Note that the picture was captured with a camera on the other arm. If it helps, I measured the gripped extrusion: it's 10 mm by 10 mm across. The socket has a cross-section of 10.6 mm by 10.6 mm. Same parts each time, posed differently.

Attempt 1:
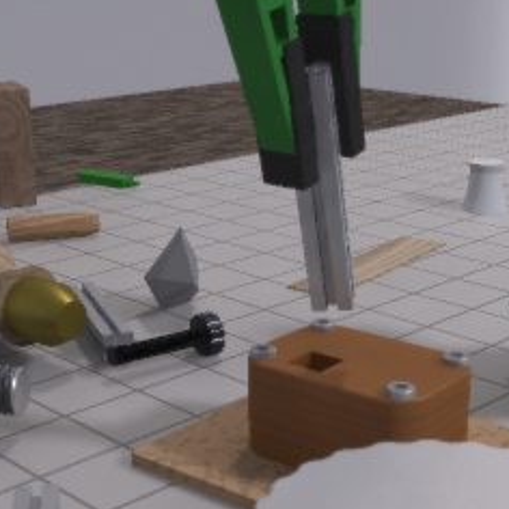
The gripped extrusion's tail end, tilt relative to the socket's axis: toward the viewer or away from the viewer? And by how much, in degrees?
11° toward
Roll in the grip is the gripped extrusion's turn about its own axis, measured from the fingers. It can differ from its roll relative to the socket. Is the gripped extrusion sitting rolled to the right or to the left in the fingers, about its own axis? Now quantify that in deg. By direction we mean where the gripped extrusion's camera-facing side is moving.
29° right
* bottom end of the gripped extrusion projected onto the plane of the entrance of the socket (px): (333, 361)

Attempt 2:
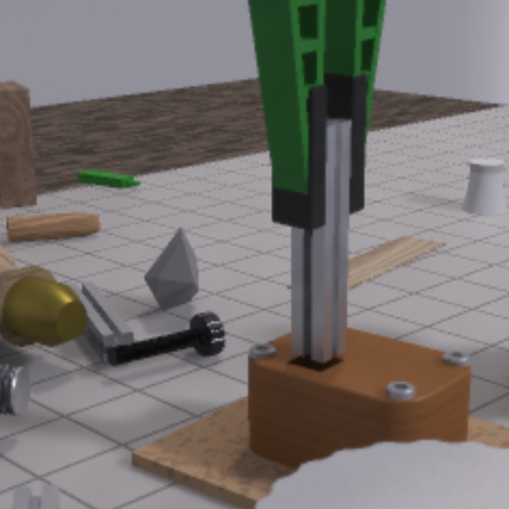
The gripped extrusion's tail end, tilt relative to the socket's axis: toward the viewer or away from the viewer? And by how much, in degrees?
3° toward
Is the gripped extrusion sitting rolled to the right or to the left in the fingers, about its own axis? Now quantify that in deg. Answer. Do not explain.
0°
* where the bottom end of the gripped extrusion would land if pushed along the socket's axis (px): (318, 356)

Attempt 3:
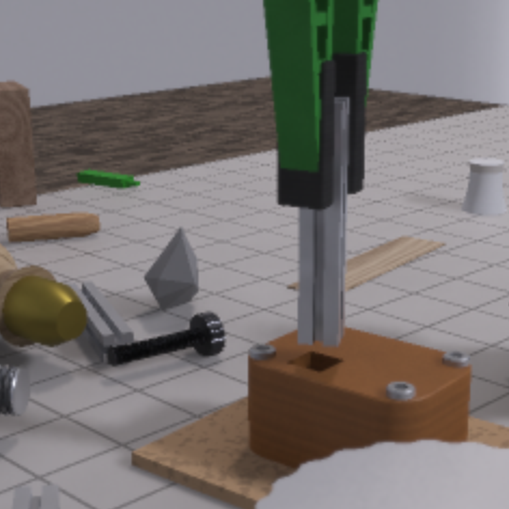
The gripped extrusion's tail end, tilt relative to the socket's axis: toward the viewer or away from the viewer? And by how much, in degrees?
0°
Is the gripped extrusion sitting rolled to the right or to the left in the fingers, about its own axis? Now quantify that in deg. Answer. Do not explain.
15° right
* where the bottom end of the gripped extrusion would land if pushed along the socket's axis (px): (321, 361)

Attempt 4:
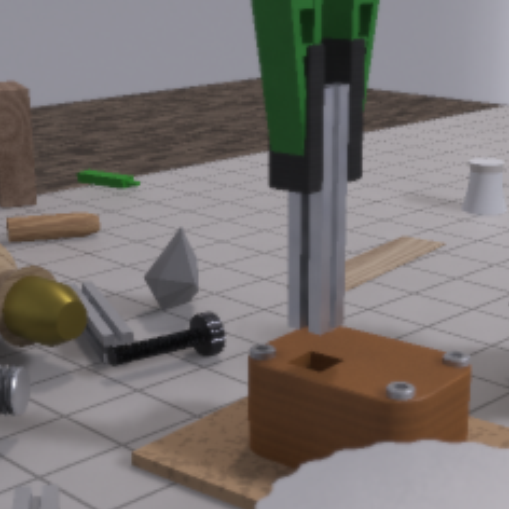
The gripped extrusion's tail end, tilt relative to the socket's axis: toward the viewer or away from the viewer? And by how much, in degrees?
0°
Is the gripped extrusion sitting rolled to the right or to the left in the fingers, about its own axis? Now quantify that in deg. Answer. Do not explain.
0°
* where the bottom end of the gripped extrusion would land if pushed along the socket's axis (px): (315, 361)

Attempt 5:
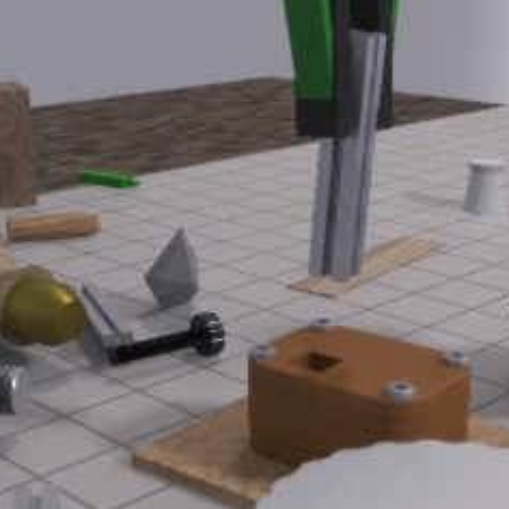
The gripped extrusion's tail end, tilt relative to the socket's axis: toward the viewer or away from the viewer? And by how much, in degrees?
3° toward
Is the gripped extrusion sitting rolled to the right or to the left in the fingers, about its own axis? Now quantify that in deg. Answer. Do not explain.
10° right
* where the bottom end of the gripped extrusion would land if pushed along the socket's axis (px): (333, 352)

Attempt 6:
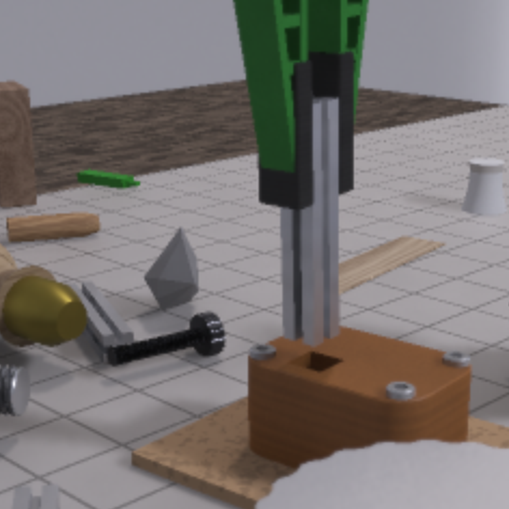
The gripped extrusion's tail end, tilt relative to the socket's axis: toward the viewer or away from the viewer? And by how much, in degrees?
2° toward
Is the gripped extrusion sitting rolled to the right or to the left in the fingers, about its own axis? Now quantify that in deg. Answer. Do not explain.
3° left
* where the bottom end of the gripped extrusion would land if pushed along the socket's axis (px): (311, 359)

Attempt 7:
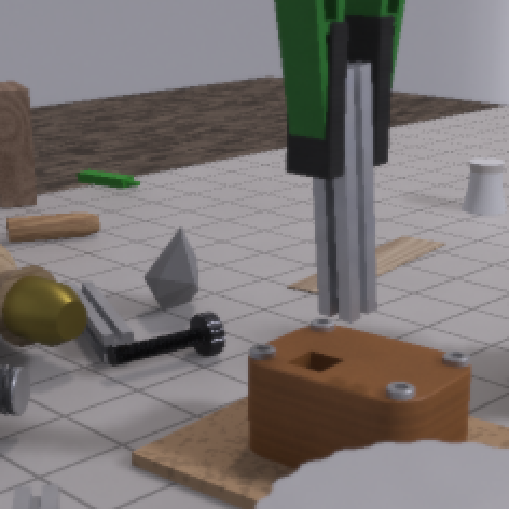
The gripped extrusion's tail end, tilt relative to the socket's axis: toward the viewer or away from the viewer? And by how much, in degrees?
4° toward
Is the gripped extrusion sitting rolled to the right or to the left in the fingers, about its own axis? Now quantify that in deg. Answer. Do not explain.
4° left
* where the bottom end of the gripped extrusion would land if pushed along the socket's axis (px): (346, 371)

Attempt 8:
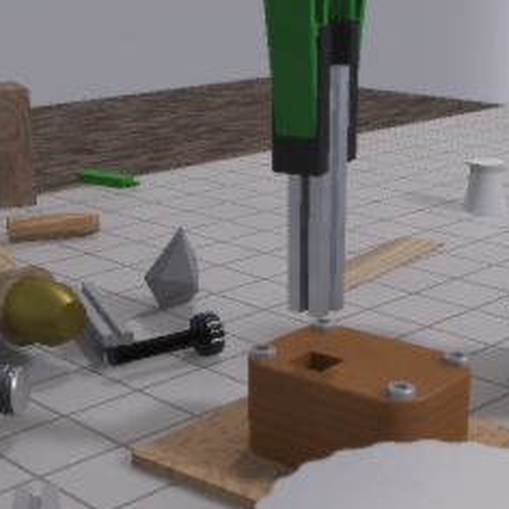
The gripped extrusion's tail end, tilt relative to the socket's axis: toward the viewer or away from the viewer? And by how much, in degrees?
0°
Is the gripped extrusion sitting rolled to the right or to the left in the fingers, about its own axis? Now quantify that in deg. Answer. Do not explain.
14° left
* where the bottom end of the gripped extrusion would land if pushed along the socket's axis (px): (315, 361)
